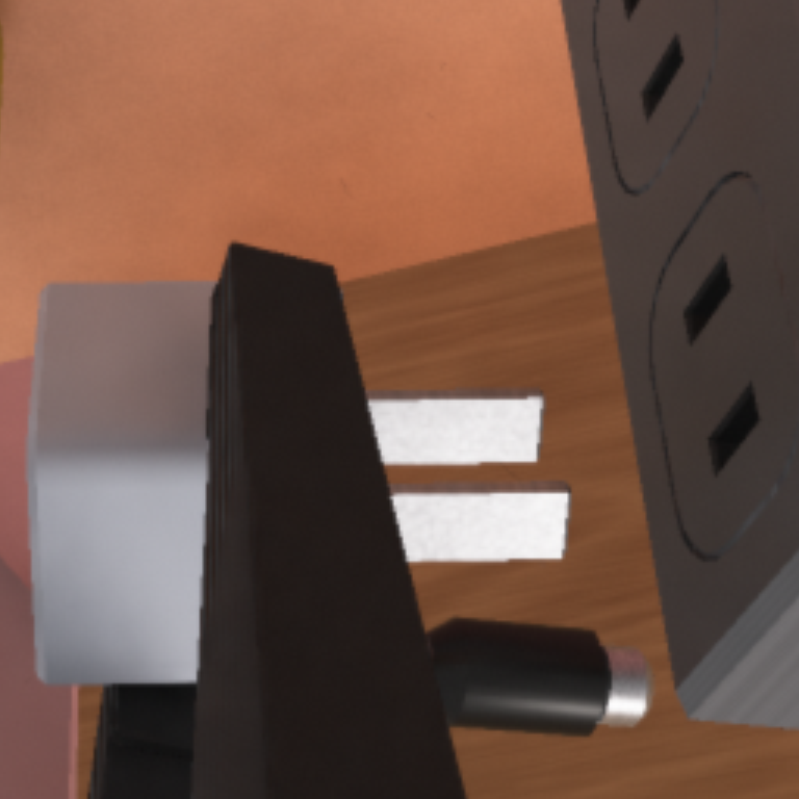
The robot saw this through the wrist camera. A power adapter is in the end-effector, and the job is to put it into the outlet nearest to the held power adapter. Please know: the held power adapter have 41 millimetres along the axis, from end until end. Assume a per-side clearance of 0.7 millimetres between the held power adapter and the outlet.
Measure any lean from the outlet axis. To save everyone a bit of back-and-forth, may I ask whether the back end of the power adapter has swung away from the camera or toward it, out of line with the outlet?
Away
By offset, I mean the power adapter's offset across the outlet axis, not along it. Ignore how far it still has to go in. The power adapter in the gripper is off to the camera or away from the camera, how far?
Away from the camera, 1.4 mm.
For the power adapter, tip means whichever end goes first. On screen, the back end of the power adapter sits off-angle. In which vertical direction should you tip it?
Up
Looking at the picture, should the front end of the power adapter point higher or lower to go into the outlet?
lower
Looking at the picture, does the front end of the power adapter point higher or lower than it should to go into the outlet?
higher
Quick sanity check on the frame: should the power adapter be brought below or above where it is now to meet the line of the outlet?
Above
